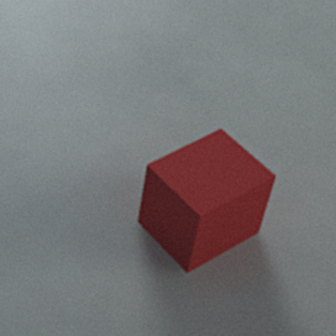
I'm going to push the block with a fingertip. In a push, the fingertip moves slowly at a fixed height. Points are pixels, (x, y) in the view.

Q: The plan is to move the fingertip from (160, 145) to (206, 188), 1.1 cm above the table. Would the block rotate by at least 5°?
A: Yes.
